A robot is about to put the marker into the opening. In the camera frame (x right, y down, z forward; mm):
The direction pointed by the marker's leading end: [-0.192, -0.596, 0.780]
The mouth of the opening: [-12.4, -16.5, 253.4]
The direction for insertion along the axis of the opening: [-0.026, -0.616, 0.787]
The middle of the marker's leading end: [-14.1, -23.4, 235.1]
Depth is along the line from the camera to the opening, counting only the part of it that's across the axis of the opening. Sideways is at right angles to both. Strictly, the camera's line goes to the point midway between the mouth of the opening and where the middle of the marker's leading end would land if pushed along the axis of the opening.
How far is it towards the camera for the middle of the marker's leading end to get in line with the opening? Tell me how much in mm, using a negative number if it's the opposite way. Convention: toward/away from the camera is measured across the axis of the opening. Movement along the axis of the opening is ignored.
-16.6
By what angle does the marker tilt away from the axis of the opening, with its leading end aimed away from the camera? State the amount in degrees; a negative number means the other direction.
1
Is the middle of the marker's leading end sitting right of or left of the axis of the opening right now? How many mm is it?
left, 2.9 mm
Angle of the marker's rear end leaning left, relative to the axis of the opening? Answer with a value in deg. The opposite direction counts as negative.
-10
